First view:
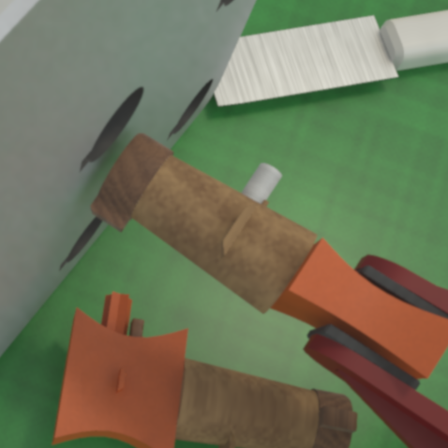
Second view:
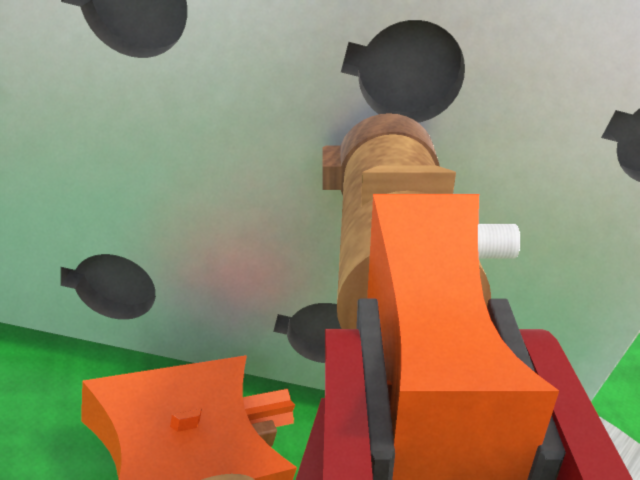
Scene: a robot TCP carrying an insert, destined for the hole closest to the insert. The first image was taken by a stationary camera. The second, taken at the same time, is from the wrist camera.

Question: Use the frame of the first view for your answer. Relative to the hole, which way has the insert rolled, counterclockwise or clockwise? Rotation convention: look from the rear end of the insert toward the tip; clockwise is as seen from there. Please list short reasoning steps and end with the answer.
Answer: Across its tip, its midline runs from (93, 202) to (143, 129)
Matched to the hole, that would run from (94, 199) to (142, 133)
So it's rolled about 13° counterclockwise
Answer: counterclockwise

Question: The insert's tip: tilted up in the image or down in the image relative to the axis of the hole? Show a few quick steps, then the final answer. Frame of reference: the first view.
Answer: Tip at (118, 165)
50 mm back along its center line: (305, 284)
If it were straight, that would be at (299, 294)
The difference has a component of 11.6 px up in the image
At about 4.49 px/mm, that's 11.6 / 4.49 = 2.6 mm
Its rear end leans asin(2.6 / 50) = 3° that way, so its tip points down in the image
Answer: down

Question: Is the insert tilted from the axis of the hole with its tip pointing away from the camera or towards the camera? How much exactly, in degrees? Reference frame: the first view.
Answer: 2° towards

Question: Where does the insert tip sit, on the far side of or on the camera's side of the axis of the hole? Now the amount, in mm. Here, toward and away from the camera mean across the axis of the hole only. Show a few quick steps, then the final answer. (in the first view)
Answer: The first view: tip at (118, 165), hole at (116, 125)
The second view: tip at (385, 156), hole at (411, 74)
Let g be the gap along the axis, d the offset away from the first view's camera, and s the offset downward in the first view
s ≈ 7.2 mm
In the first view it looks 6.0 mm out along the axis: 0.98 g + 0.19 d = 6.0
In the second view it looks 14.5 mm out along the axis: 0.33 g + 0.94 d - 0.05 s = 14.5
Solving: g = 3.3 mm, d = 14.7 mm
Answer: 14.7 mm to the far side

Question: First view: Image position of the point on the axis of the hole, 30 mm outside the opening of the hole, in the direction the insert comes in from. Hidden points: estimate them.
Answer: (229, 204)

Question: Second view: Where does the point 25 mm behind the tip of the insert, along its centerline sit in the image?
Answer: (398, 224)

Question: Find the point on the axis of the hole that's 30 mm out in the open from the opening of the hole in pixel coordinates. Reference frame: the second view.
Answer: (423, 139)

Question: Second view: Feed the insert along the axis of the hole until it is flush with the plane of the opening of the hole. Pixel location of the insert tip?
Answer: (385, 148)

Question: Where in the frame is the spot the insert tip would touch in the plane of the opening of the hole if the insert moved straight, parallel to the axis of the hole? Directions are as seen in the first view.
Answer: (107, 157)
